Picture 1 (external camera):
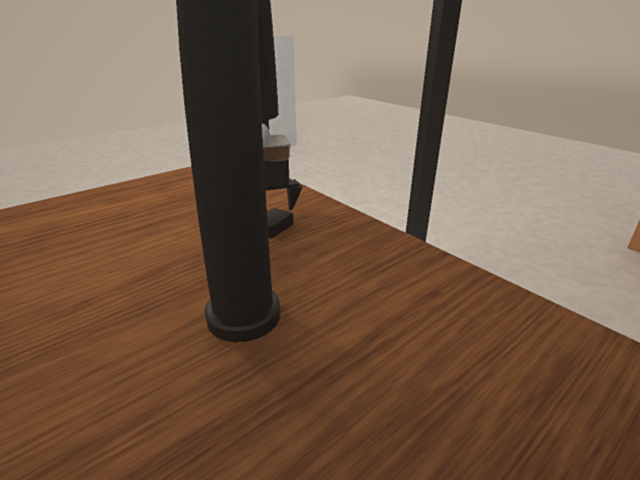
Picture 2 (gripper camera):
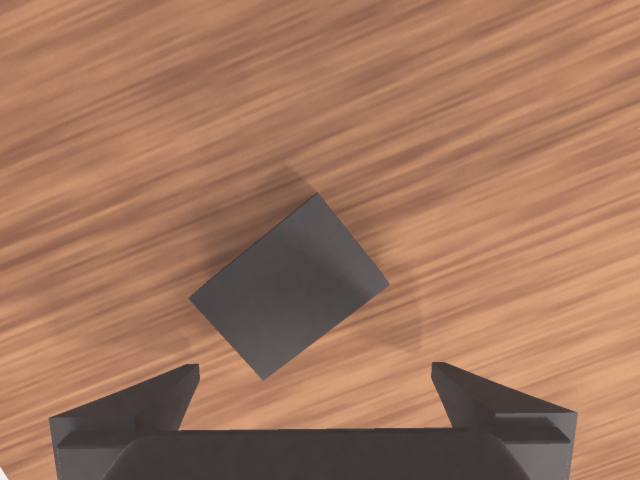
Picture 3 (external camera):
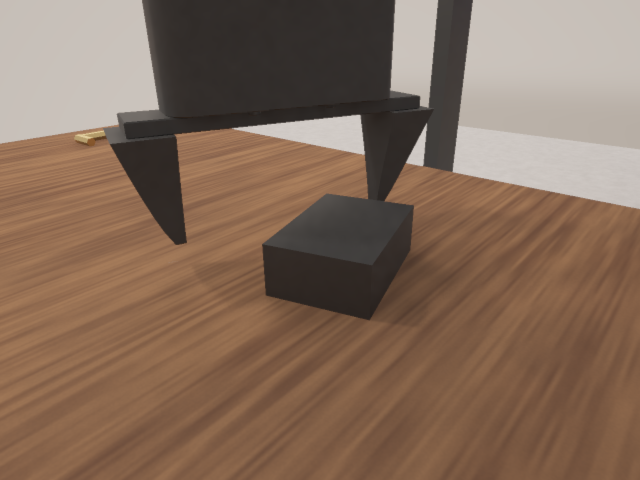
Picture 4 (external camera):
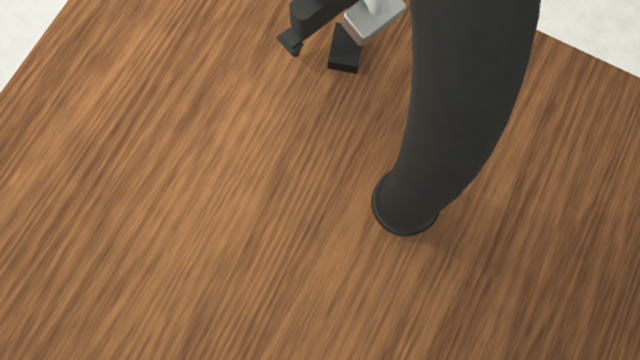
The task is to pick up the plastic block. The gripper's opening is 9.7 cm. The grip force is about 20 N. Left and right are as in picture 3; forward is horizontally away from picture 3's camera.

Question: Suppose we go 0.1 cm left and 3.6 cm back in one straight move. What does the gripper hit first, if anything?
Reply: The plastic block
